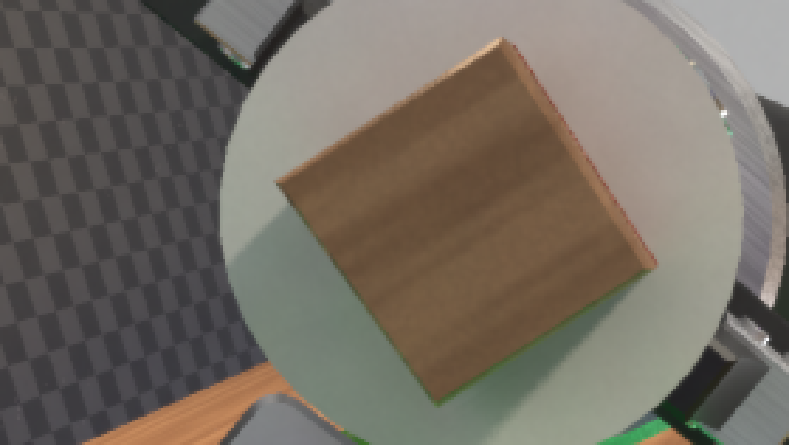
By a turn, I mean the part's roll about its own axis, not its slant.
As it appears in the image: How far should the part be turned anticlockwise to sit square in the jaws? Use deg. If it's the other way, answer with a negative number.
18
